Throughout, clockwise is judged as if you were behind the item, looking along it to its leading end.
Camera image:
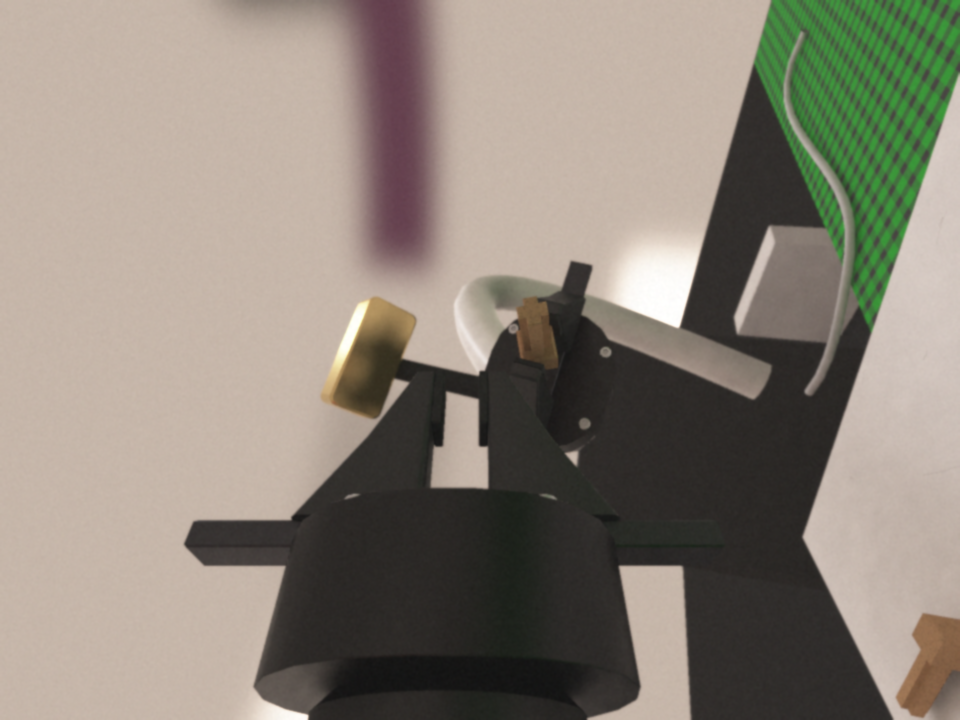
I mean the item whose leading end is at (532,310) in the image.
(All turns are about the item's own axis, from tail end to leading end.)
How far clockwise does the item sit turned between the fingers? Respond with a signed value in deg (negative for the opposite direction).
27
